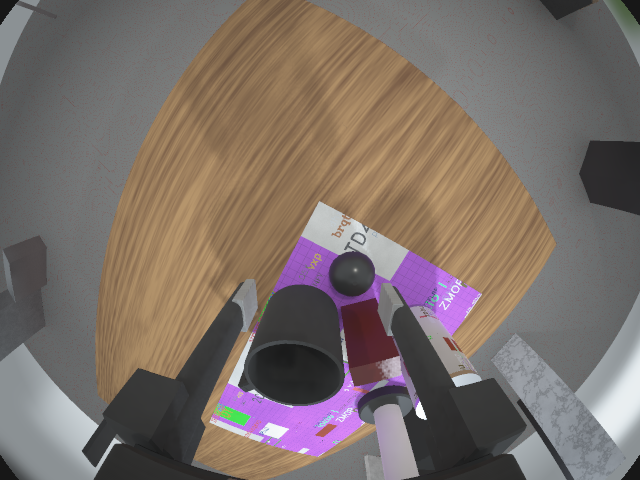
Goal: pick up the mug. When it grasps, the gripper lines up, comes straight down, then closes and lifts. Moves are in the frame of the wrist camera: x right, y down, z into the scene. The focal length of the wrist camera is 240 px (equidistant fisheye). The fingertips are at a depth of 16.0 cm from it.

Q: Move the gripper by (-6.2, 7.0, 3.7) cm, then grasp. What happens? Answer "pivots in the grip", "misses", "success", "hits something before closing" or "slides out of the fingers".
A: success

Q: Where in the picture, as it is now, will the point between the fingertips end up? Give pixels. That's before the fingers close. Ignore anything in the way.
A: (250, 357)
